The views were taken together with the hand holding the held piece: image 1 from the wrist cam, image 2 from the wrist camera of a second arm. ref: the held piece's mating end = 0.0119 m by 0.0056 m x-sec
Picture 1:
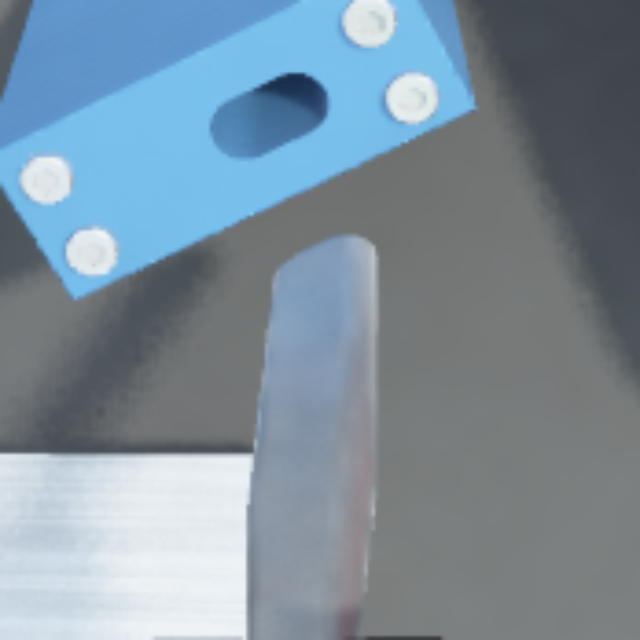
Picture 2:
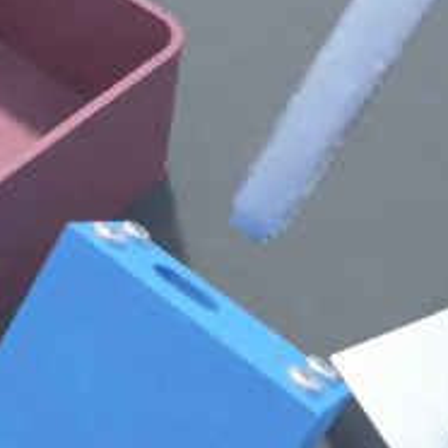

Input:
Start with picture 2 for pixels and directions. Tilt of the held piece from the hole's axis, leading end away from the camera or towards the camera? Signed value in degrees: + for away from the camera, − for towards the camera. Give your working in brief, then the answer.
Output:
If it were straight, the held piece would be seen about 78° from end-on
It's seen about 75° from end-on
Its rear end leans 78 - 75 = 3° towards the camera, so its leading end points away from the camera
=> 3

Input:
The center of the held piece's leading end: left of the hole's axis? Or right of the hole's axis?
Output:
Right

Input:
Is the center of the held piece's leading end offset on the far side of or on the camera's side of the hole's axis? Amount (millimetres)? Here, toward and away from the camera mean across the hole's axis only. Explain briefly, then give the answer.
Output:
Picture 2: leading end at (245, 231), hole at (186, 287)
Picture 1: leading end at (326, 255), hole at (269, 116)
Let g be the gap along the axis, d the offset away from picture 2's camera, and s the offset to the right in picture 2
s ≈ 3.6 mm
In picture 2 it looks 14.2 mm out along the axis: 0.96 g + 0.28 d = 14.2
In picture 1 it looks 6.4 mm across the axis (right is positive): 0.71 d - 0.71 s = 6.4
Solving: g = 11.1 mm, d = 12.6 mm
=> Far side, 12.6 mm

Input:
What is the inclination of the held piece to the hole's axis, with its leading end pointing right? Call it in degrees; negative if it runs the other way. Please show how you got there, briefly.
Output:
Leading end at (245, 231)
30 mm back along its center line: (337, 87)
If it were straight, that would be at (336, 85)
The difference has a component of 1.8 px right
At about 5.94 px/mm, that's 1.8 / 5.94 = 0.3 mm
Its rear end leans asin(0.3 / 30) = 1° that way, so its leading end points left
=> -1

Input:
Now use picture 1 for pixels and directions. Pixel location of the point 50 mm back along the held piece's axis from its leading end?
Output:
(311, 504)

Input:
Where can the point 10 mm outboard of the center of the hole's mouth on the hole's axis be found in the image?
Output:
(268, 153)

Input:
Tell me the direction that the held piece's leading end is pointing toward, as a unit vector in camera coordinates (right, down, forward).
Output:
[0.04, -0.32, 0.95]

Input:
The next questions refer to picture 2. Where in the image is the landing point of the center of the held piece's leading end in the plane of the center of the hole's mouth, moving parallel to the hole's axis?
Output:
(214, 281)

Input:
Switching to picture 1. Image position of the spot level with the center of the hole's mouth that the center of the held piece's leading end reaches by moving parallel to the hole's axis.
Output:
(324, 211)

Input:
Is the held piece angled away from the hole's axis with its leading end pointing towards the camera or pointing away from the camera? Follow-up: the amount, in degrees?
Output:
Away, 2°

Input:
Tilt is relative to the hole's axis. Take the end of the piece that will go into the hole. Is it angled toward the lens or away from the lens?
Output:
Away from the lens

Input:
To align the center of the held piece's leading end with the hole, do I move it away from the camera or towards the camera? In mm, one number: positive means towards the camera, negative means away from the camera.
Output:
11.7

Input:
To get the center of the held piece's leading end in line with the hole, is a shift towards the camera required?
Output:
Yes
